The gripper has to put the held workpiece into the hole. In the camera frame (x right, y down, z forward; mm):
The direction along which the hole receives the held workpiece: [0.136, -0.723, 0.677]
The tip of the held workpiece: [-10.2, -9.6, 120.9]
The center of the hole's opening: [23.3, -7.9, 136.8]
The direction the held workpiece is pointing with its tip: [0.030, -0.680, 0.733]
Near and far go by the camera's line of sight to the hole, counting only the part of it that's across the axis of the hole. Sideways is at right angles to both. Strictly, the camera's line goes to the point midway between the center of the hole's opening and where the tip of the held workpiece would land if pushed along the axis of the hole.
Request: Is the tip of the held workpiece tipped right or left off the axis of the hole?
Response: left
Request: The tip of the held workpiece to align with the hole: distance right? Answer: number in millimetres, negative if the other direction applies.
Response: 33
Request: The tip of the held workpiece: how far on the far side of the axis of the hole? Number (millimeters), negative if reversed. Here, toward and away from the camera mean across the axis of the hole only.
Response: -10
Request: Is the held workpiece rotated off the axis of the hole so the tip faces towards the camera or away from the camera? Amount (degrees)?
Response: away, 4°
